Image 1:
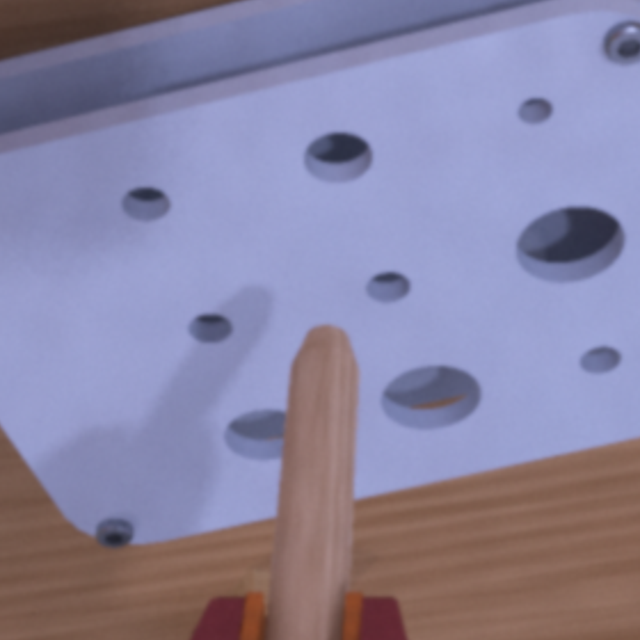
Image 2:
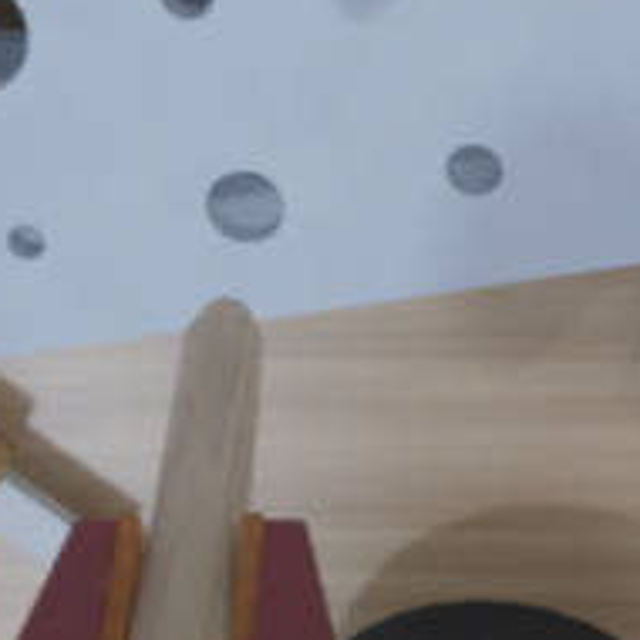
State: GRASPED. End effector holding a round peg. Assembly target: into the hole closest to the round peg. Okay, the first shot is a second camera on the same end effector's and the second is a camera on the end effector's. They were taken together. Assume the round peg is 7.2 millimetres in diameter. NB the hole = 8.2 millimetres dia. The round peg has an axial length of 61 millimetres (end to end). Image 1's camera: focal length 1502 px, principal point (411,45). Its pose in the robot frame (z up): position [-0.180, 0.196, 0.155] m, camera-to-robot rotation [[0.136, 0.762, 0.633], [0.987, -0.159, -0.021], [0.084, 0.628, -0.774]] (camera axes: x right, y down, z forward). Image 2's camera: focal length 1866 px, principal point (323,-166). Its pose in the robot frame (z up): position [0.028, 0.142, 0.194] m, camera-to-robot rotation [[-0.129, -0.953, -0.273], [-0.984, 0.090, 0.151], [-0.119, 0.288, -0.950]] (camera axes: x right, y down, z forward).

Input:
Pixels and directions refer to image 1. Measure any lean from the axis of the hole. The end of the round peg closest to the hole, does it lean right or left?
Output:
It leans right.

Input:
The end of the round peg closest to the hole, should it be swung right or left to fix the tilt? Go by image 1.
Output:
It should be swung left.

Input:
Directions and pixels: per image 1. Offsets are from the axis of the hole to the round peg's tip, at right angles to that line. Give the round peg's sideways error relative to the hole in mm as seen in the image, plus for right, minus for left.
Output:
-2.4 mm

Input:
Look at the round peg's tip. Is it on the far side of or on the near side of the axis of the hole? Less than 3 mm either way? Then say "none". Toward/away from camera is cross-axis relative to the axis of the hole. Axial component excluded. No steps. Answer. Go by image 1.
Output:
none

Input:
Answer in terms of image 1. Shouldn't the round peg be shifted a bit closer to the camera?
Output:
Yes

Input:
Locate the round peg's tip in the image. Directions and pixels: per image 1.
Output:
(327,338)

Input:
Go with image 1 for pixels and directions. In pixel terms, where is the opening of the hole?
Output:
(338,158)

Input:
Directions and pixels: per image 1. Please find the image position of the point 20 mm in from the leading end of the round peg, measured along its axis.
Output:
(315,503)

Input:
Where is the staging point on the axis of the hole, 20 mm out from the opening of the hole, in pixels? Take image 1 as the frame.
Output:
(347,286)

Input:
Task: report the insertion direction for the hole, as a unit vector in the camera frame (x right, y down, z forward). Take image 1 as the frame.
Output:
[-0.08, -0.63, 0.77]

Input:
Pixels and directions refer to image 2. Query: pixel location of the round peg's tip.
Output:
(226,319)

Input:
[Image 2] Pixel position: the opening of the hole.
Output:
(245,207)

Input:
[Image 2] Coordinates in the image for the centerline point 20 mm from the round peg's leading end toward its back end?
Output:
(208,456)

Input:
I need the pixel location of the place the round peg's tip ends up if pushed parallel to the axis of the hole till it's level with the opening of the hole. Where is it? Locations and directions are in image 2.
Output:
(268,187)

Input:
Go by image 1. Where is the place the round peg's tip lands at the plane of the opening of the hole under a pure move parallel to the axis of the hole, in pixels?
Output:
(318,174)

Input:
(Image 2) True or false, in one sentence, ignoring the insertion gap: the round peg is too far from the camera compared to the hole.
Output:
False, it is not too far from the camera.

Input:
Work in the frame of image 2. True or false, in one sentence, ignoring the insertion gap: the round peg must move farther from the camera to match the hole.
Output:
True, it must move farther from the camera.
